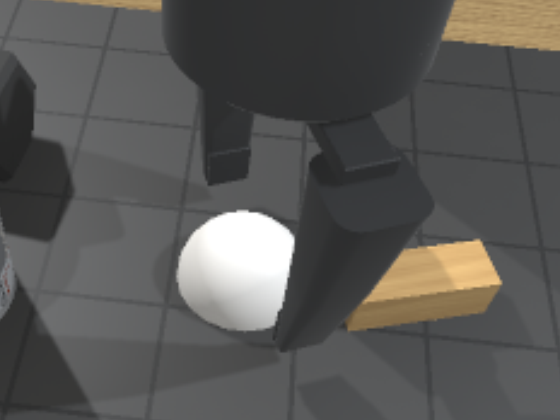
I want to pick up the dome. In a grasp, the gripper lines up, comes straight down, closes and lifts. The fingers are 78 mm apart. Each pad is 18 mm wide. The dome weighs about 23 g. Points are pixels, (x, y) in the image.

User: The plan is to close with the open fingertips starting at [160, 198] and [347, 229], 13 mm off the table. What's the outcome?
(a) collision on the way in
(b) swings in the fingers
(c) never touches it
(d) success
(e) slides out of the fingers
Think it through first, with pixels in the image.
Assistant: Way in: clear.
The fingers overlap it by 9 mm from their tips.
They meet a corner or a slope.
That's too steep for friction to hold.
Answer: e
